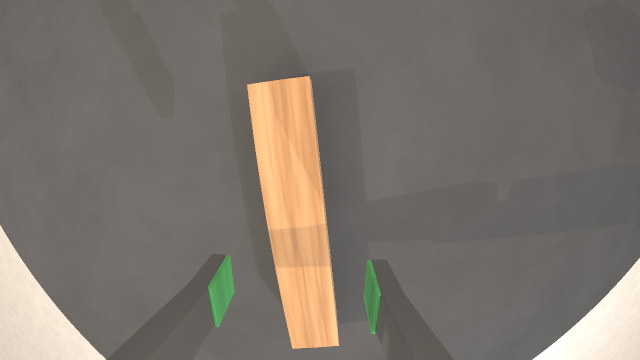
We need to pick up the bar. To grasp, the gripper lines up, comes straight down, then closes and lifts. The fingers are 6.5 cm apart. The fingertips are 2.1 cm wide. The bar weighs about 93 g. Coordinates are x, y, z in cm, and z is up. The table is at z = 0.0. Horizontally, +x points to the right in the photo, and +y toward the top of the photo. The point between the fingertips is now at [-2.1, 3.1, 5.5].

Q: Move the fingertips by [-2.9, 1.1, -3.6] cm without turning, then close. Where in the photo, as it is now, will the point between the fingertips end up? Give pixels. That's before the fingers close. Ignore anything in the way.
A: [252, 227]

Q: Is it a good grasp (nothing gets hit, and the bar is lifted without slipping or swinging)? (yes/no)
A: no
